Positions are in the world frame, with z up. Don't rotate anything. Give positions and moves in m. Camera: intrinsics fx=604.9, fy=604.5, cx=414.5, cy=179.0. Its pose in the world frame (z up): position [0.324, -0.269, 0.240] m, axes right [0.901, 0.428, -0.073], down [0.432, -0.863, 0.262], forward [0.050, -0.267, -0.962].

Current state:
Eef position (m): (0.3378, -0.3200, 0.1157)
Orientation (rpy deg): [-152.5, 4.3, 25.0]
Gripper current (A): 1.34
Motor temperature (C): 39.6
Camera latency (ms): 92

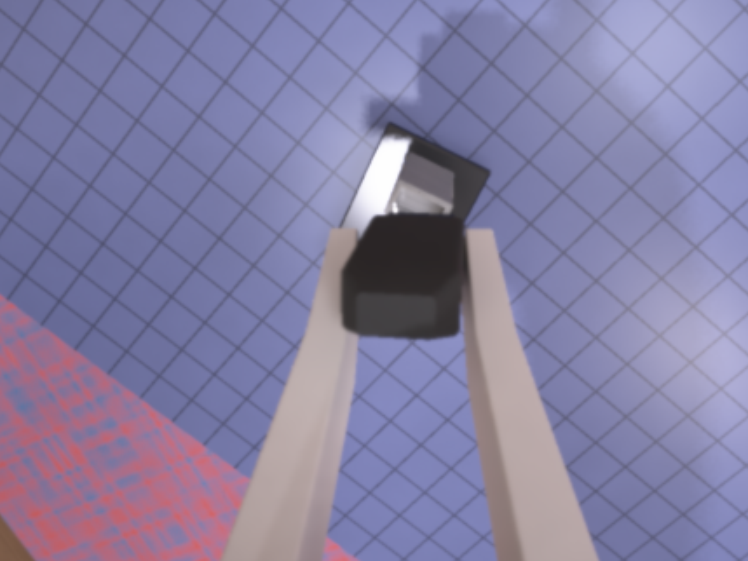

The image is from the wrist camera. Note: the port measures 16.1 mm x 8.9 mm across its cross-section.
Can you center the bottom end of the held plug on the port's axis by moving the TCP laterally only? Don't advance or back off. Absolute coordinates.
(0.3390, -0.3329, 0.1157)
